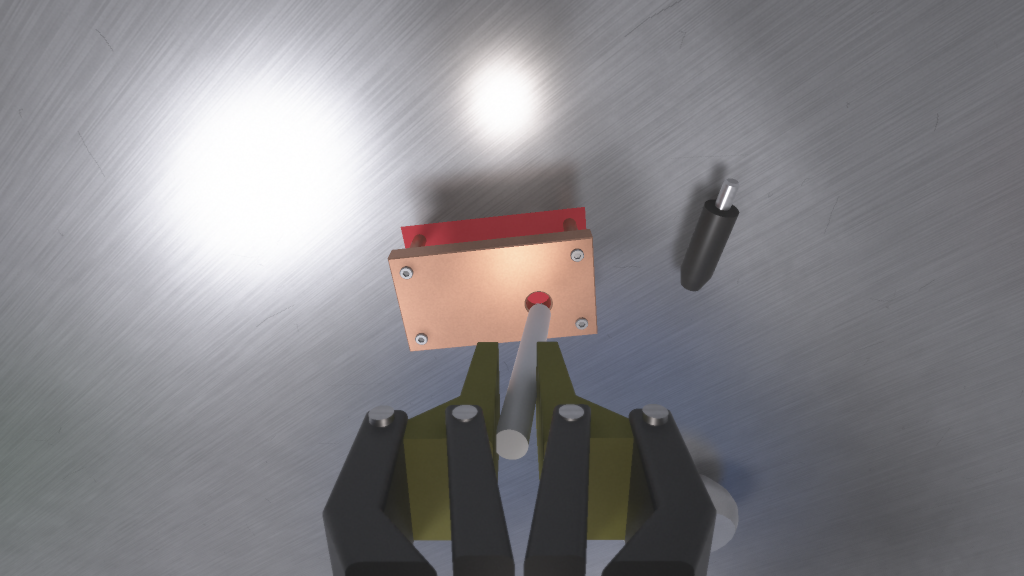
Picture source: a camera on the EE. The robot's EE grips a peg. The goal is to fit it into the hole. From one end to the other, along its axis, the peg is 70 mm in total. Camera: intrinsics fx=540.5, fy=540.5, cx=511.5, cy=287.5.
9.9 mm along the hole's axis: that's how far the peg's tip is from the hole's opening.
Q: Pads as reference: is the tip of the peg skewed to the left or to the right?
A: right
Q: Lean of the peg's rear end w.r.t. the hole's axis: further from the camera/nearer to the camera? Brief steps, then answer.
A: If it were straight, the peg would be seen about 30° from end-on
It's seen about 23° from end-on
Its rear end leans 30 - 23 = 7° nearer to the camera, so its tip points further from the camera
Final answer: nearer
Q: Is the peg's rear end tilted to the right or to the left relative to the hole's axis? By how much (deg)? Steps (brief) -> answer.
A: Tip at (539, 314)
50 mm back along its center line: (521, 393)
If it were straight, that would be at (548, 416)
The difference has a component of 24.0 px to the left
At about 4.09 px/mm, that's 24.0 / 4.09 = 5.9 mm
Its rear end leans asin(5.9 / 50) = 7° that way, so its tip points to the right
Final answer: 7° left
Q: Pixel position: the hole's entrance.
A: (538, 303)
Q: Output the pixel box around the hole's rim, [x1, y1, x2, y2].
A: [526, 292, 551, 314]
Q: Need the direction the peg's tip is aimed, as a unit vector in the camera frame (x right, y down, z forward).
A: [0.13, -0.34, 0.93]
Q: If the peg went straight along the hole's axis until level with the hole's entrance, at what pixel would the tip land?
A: (538, 300)
